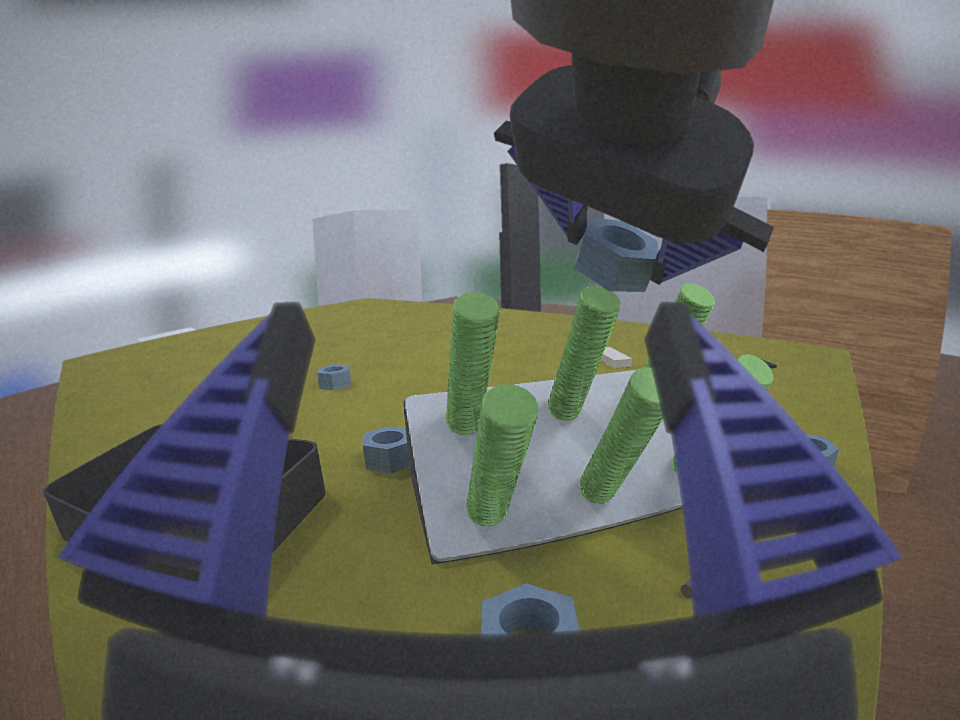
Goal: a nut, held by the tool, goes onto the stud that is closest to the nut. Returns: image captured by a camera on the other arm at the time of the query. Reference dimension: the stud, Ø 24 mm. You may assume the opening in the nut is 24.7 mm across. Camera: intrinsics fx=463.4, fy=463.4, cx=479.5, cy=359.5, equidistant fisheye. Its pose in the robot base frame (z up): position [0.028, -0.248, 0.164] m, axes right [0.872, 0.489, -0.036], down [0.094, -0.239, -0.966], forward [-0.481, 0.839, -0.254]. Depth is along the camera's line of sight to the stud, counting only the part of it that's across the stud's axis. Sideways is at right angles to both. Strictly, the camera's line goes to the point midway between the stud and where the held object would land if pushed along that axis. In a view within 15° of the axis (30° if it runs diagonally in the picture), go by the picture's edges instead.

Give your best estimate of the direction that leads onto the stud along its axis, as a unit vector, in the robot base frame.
[-0.36, 0.38, -0.85]
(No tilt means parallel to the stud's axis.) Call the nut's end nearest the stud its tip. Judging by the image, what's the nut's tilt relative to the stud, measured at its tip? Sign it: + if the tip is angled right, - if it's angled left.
-3°
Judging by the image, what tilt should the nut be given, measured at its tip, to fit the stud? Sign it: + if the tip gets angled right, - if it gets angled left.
3°
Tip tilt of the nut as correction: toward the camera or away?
As correction, the tip should be tilted 3° away from the camera.
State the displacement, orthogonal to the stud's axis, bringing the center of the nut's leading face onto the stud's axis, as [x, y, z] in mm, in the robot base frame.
[-0.2, -3.0, -1.3]
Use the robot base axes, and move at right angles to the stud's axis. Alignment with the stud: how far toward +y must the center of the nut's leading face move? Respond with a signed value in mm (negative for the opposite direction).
-3
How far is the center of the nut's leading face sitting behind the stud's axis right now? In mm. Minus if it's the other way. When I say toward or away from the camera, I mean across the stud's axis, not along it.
3
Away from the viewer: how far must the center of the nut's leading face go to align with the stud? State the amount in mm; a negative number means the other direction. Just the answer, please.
-3
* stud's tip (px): (601, 298)
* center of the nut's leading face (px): (610, 270)
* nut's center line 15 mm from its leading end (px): (619, 246)
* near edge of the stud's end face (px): (597, 309)
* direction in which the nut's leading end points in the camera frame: [-0.16, 0.71, 0.68]
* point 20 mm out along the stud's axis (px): (610, 267)
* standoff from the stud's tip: 17 mm
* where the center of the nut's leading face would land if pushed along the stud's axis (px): (603, 295)
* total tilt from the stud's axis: 4 degrees
